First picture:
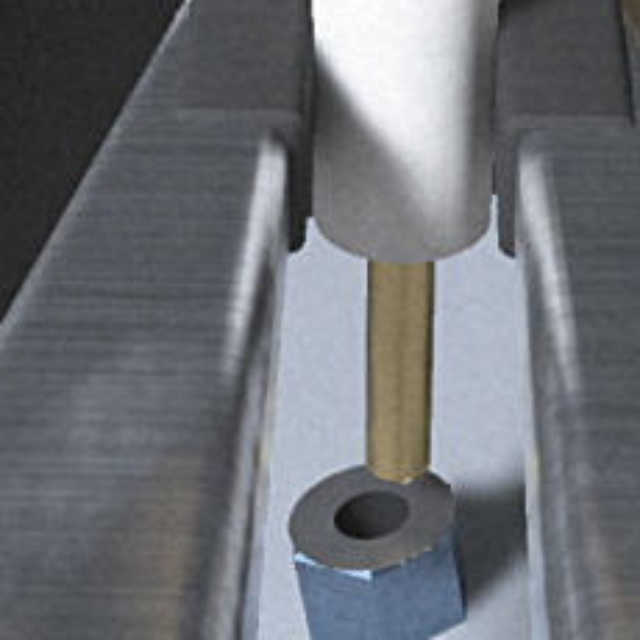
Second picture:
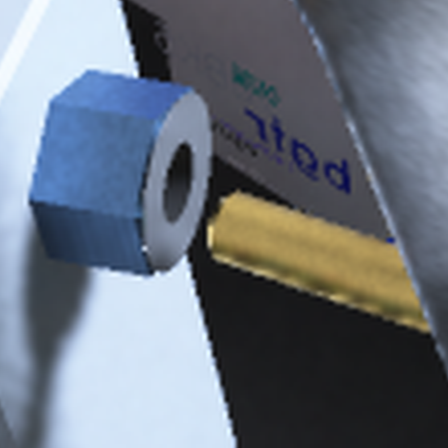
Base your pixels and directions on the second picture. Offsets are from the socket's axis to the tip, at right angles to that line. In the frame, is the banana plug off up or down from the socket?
down
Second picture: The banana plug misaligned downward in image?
Yes
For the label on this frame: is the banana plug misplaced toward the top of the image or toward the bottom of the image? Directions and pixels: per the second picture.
Bottom
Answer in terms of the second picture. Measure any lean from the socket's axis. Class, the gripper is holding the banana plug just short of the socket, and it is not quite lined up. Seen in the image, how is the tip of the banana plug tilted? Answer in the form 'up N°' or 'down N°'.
up 7.9°
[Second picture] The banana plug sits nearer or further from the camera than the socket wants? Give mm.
Nearer, 1.2 mm.
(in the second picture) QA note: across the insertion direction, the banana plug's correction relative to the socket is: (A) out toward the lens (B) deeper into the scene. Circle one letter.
B
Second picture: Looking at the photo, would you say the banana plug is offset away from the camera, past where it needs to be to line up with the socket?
No
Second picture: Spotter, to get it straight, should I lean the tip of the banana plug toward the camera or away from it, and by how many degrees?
Toward the camera, 5.3°
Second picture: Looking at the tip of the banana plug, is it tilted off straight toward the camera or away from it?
Away
